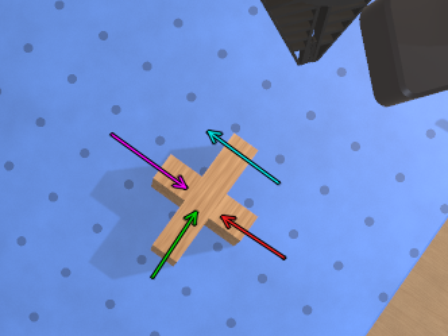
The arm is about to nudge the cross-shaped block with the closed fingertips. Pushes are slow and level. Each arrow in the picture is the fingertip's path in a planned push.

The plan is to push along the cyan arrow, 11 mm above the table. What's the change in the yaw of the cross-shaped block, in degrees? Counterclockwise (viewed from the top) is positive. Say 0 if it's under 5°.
46
